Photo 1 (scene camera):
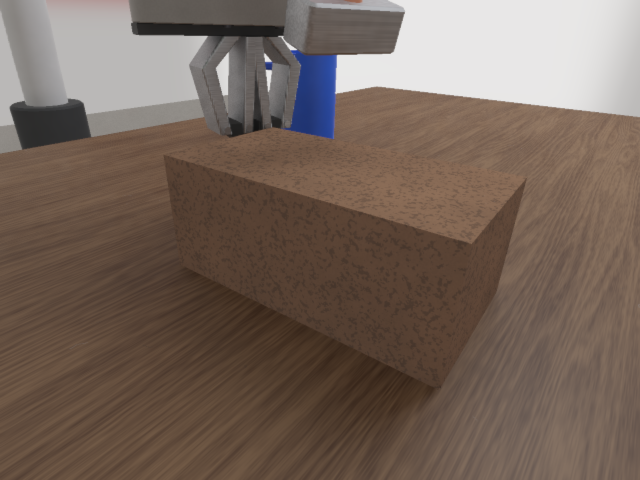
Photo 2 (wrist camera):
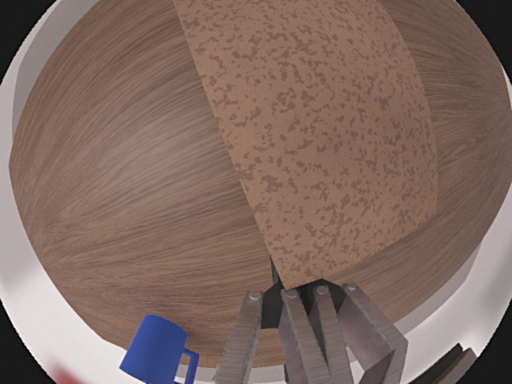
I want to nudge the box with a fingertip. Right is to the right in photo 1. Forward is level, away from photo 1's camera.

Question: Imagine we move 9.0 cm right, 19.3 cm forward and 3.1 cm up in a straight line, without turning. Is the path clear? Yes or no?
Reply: Yes
